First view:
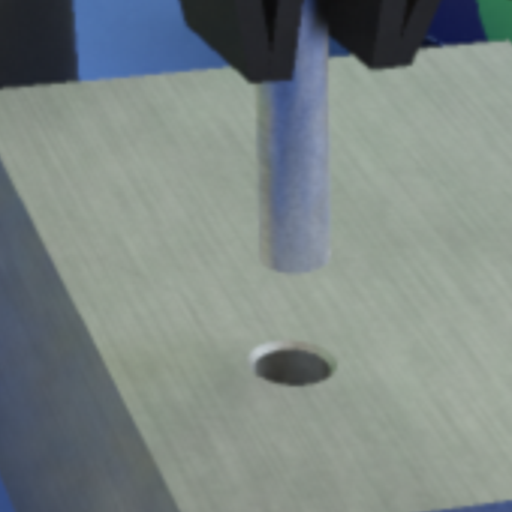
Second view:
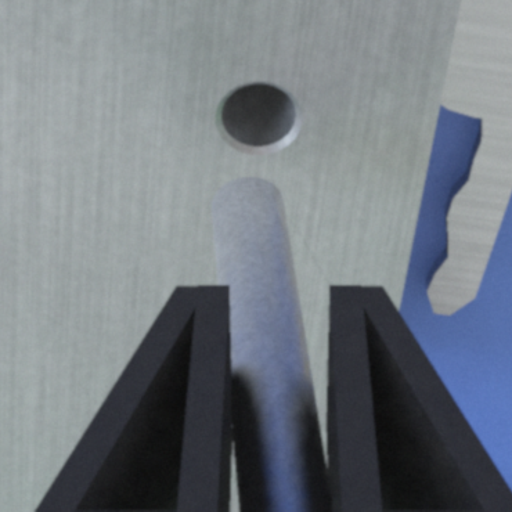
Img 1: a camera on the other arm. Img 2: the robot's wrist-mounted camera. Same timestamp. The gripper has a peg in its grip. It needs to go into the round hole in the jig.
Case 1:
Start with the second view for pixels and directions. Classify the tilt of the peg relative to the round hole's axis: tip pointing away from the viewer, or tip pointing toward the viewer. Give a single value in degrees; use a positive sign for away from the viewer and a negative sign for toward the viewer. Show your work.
Tip at (247,206)
20 mm back along its center line: (272,399)
If it were straight, that would be at (253,393)
The difference has a component of 6.4 px away from the viewer
At about 11.69 px/mm, that's 6.4 / 11.69 = 0.5 mm
Its back end leans asin(0.5 / 20) = 1° that way, so its tip points toward the viewer
Final answer: -1
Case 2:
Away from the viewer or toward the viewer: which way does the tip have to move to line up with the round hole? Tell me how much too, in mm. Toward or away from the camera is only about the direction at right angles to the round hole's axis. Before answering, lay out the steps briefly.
The second view: tip at (247,206), round hole at (258,118)
The first view: tip at (294,256), round hole at (292,362)
Let g be the gap along the axis, d the offset away from the second view's camera, and s the offset to the right in the second view
s ≈ -1.1 mm
In the second view it looks 6.5 mm out along the axis: 0.54 g + 0.84 d + 0.01 s = 6.5
In the first view it looks 8.2 mm out along the axis: 0.86 g + 0.45 d - 0.24 s = 8.2
Solving: g = 7.8 mm, d = 2.7 mm
Final answer: Toward, 2.7 mm
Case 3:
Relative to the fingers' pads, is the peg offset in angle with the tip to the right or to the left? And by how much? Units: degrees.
Left, 5°
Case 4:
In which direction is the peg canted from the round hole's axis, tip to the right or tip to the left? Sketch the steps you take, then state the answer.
Tip at (247,206)
20 mm back along its center line: (272,399)
If it were straight, that would be at (253,393)
The difference has a component of 18.8 px to the right
At about 15.86 px/mm, that's 18.8 / 15.86 = 1.2 mm
Its back end leans asin(1.2 / 20) = 3° that way, so its tip points to the left
Final answer: Left
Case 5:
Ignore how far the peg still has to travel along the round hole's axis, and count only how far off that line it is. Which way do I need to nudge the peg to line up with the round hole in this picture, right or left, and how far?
Right, 1.1 mm
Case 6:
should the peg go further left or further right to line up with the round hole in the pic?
further right
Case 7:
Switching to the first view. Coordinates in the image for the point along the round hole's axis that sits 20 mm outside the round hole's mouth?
(306,129)
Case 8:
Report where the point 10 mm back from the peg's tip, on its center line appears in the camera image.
(292,139)
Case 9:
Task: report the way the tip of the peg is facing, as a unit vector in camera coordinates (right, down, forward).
[0.04, 0.87, 0.49]
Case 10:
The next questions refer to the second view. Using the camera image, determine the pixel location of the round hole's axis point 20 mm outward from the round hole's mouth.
(265,280)
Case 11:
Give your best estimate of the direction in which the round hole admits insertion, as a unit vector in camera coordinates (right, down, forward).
[-0.04, -0.54, 0.84]
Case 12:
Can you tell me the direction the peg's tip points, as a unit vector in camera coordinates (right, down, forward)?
[-0.10, -0.56, 0.83]
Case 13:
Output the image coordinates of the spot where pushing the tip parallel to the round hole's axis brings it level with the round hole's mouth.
(246,148)
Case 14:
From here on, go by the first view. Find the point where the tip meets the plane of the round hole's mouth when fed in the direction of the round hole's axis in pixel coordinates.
(289,343)
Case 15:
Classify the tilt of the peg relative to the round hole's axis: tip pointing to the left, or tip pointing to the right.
Right
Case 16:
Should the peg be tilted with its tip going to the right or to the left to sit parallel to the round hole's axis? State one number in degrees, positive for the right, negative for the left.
-4
